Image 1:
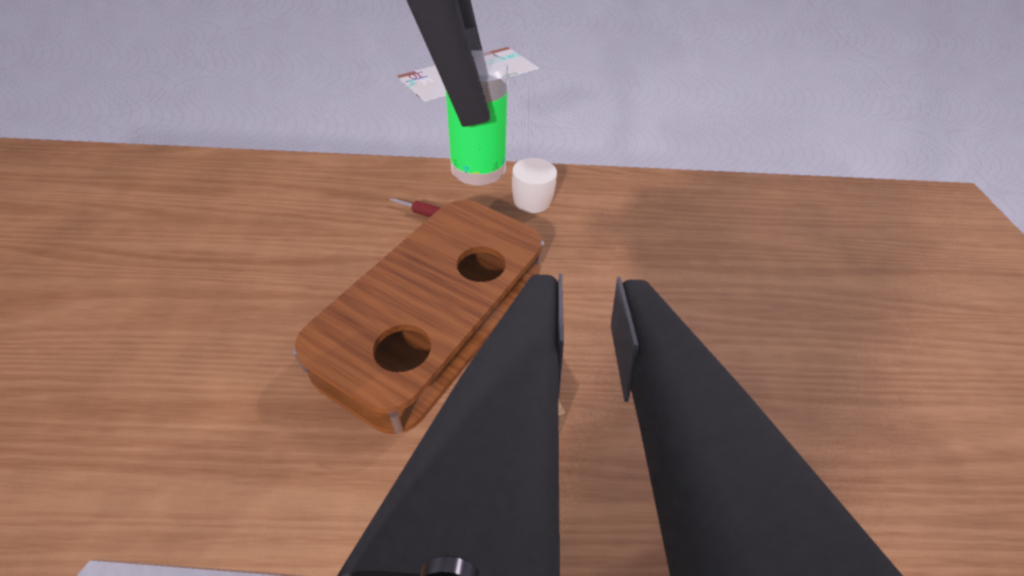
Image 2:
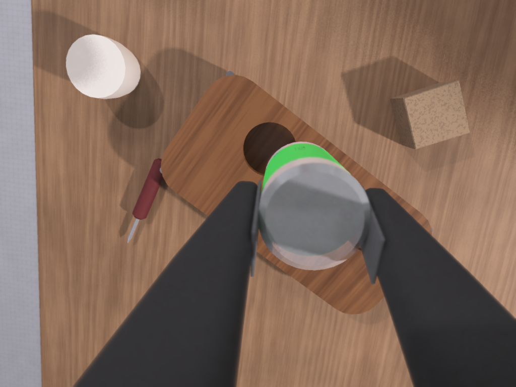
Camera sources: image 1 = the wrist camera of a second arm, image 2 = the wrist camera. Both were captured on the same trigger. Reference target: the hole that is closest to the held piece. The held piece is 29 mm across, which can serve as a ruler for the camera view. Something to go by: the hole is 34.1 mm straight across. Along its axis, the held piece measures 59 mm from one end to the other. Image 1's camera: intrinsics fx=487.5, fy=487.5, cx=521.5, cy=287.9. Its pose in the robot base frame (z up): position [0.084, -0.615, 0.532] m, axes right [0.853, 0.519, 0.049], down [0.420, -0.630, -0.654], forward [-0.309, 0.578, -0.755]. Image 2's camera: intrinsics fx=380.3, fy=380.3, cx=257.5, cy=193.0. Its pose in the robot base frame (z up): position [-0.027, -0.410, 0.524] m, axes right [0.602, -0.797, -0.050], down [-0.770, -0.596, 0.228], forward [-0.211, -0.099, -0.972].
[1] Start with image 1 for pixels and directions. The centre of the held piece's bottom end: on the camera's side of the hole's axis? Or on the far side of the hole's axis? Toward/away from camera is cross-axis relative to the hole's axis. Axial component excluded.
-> Camera's side

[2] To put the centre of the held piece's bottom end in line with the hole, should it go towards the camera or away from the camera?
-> Away
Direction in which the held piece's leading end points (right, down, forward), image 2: [0.05, -0.23, 0.97]
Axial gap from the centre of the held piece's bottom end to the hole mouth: 87.0 mm
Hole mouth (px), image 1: [481, 263]
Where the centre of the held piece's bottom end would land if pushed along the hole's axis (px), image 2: [292, 151]
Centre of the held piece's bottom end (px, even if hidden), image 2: [300, 177]
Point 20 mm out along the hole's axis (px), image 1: [480, 242]
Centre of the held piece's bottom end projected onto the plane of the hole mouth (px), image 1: [480, 279]
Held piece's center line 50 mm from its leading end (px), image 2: [311, 211]
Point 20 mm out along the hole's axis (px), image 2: [268, 153]
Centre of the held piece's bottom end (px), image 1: [478, 171]
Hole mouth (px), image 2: [269, 149]
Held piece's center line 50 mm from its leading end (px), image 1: [476, 81]
